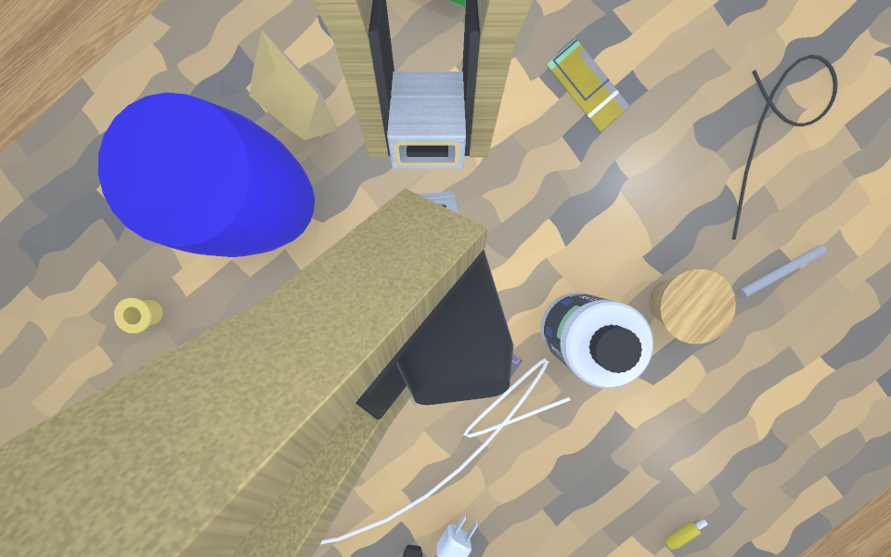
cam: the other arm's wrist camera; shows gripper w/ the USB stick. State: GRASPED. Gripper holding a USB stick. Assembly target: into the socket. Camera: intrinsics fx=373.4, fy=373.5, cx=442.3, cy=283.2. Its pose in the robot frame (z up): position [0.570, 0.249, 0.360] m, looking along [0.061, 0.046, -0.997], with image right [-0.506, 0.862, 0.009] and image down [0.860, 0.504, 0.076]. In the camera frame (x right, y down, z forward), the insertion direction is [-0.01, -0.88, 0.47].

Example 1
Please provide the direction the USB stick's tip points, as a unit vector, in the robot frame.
[-0.54, -0.47, -0.70]

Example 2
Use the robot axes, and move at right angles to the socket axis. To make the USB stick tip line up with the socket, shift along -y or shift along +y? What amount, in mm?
1.2 mm -y

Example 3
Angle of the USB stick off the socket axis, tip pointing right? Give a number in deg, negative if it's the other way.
-7.2

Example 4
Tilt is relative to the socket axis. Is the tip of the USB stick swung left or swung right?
It's swung left.

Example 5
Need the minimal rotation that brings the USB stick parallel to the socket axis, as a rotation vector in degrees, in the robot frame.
[-3, 13, -7]

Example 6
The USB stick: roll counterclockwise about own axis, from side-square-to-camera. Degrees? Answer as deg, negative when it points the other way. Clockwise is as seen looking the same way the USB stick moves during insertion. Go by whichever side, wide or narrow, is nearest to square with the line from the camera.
-8.4

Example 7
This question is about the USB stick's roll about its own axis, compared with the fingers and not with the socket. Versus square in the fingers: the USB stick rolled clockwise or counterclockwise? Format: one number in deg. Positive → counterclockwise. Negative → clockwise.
-2.7

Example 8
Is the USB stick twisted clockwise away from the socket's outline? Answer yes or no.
Yes

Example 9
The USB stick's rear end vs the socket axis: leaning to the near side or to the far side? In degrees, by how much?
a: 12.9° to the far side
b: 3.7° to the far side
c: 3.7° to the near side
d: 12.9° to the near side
d

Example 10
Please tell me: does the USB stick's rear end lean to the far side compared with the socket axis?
no

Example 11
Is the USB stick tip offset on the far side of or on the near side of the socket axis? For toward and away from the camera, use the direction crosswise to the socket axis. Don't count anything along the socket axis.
far side

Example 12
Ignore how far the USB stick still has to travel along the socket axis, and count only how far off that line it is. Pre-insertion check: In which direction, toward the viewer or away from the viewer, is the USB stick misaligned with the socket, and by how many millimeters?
Away from the viewer, 4.8 mm

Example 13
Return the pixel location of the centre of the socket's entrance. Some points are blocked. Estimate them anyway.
[427, 154]

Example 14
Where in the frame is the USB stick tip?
[426, 200]

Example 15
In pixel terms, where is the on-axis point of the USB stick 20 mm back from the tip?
[438, 263]

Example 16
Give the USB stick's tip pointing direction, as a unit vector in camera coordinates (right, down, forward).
[-0.14, -0.75, 0.64]

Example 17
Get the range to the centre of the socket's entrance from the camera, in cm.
9.0 cm

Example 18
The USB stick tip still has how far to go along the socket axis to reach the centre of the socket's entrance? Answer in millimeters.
9.5 mm

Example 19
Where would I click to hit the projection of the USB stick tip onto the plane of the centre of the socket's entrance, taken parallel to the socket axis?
[427, 169]

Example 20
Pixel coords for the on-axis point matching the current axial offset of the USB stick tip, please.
[426, 185]
